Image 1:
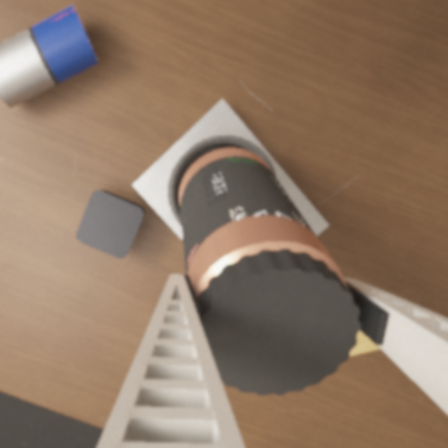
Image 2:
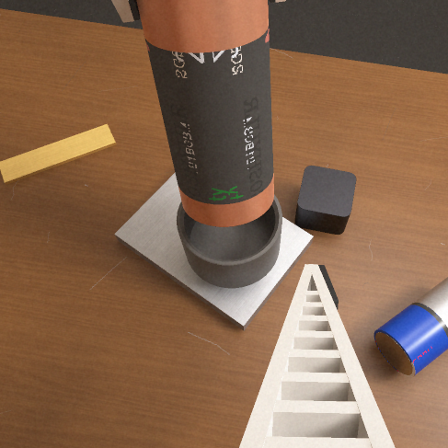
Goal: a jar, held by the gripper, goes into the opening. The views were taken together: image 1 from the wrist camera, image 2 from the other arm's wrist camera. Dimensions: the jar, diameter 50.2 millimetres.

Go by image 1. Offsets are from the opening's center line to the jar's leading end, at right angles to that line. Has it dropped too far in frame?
Yes
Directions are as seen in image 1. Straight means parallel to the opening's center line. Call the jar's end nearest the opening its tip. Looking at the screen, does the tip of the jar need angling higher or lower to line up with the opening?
Lower
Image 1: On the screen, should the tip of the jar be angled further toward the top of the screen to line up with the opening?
No
